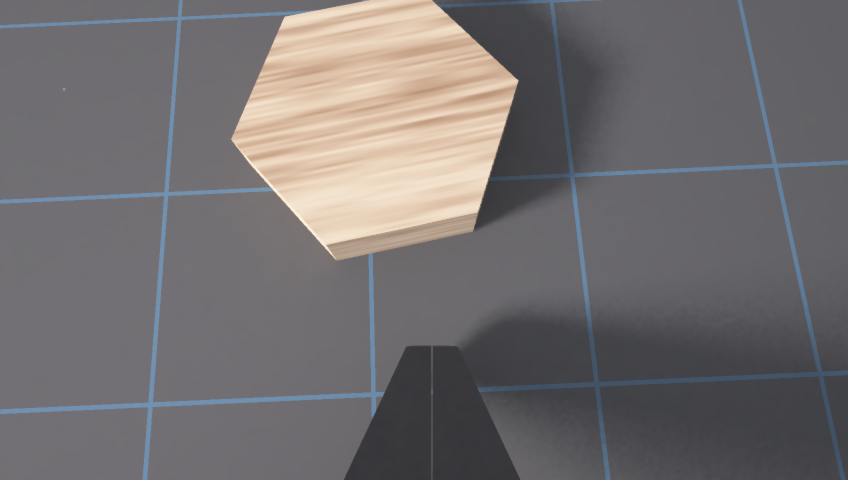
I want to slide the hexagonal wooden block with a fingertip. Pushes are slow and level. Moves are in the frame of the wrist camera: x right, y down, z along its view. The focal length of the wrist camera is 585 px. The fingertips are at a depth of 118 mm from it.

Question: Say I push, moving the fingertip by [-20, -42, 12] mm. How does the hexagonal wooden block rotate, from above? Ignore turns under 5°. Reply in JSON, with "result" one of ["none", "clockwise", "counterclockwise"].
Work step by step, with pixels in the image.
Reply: The push goes from [432, 361] to [341, 162].
In the image, it goes mostly up.
The center of mass is at [379, 124].
The push's line passes left of the center of mass.
Pushing up, left of the center of mass, turns it clockwise.
Answer: {"result": "clockwise"}

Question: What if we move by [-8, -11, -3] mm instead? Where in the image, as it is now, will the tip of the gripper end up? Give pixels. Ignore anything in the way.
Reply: [392, 309]

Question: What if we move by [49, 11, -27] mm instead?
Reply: [751, 467]
